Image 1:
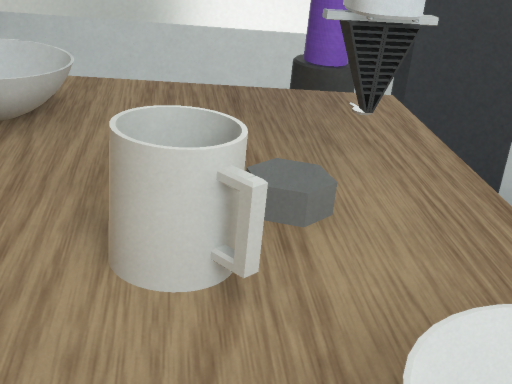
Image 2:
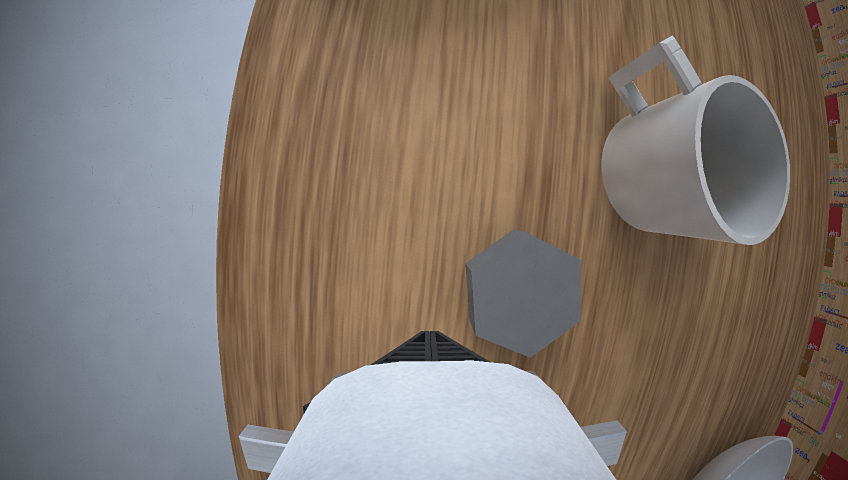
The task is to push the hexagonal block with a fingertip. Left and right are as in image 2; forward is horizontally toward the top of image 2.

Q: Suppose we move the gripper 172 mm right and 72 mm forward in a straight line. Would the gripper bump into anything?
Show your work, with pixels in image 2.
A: Path of the gripper's tip: (429, 345) to (755, 181)
Height above the table: 78 mm to 78 mm
After 124 mm, a finger hits the mug at (712, 211).
Answer: Yes.
